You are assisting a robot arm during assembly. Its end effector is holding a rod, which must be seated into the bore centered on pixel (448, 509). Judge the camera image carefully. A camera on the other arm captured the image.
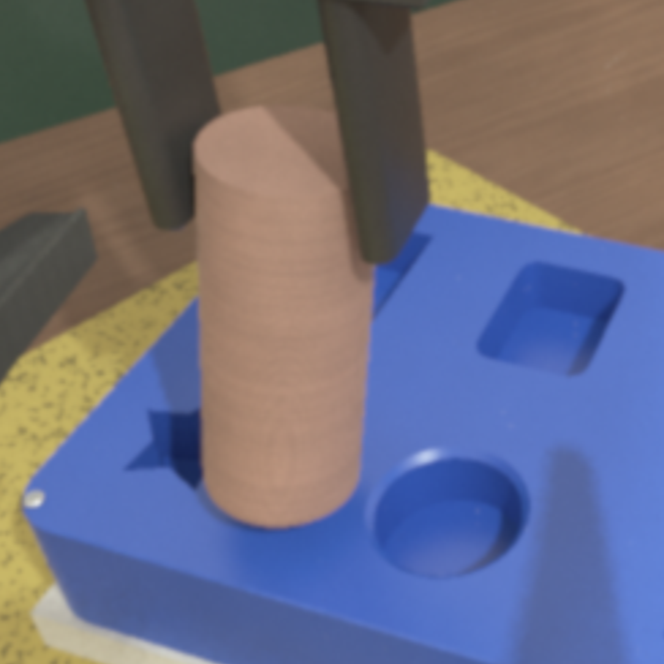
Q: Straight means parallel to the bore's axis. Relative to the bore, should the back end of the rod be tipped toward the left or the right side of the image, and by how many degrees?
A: Toward the left side, 10.2 degrees
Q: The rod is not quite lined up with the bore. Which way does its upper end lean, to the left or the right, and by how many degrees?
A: To the right, 10.2°
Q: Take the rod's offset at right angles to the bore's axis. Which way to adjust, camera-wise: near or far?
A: Near.
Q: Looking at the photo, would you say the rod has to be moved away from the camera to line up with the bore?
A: No
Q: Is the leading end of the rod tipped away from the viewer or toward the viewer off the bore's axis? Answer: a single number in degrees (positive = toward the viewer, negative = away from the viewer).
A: 1.9
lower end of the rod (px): [283, 469]
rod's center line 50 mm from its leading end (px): [287, 274]
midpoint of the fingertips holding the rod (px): [295, 215]
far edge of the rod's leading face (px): [277, 418]
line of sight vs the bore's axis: 39.6 degrees
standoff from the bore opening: 9 mm
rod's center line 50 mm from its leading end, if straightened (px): [238, 285]
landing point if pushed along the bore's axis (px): [290, 498]
